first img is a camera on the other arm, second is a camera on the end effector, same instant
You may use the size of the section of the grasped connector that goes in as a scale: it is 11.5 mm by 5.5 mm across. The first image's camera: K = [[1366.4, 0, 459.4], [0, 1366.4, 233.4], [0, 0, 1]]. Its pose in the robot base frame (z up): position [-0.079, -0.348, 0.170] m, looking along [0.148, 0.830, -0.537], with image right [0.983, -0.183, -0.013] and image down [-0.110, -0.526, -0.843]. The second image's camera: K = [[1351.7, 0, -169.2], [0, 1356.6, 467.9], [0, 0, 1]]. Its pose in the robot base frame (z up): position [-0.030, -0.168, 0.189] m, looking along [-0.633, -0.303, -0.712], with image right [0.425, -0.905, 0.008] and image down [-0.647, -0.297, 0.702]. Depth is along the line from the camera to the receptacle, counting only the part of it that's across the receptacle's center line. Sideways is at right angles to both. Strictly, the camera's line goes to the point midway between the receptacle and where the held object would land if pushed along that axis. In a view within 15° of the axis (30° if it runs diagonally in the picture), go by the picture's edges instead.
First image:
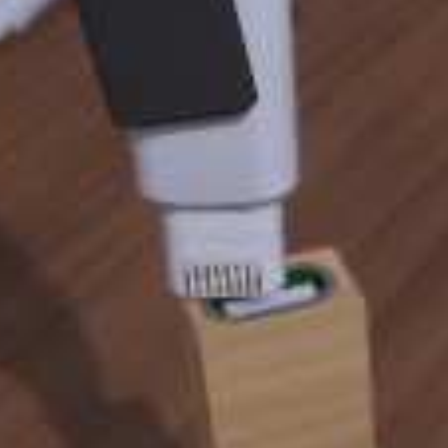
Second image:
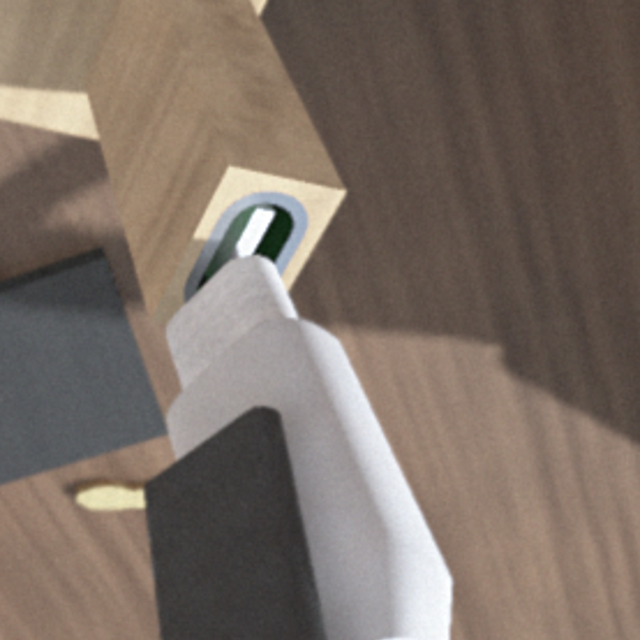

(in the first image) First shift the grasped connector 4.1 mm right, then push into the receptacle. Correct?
Not yet. Twist the grasped connector 20 deg counterclockwise, as seen from its back end. Then make that move, and guide it straight in.
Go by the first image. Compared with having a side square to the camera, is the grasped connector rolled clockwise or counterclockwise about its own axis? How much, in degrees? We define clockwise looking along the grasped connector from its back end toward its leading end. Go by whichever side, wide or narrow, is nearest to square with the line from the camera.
Clockwise, 8 deg
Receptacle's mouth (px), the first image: [269, 291]
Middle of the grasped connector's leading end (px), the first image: [227, 282]
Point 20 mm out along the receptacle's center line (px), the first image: [250, 116]
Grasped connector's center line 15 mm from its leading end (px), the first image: [215, 150]
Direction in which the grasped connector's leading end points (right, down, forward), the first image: [-0.02, 0.85, 0.53]
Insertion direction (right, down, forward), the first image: [0.01, 0.84, 0.54]
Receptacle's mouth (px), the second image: [244, 258]
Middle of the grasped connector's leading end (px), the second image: [220, 303]
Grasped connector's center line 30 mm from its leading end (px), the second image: [312, 545]
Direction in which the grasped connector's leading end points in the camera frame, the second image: [-0.01, -0.68, 0.73]
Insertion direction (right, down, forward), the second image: [-0.01, -0.70, 0.71]
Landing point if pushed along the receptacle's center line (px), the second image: [216, 292]
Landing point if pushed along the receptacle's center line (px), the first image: [229, 295]
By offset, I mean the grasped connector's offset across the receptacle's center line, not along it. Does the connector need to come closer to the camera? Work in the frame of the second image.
Yes.
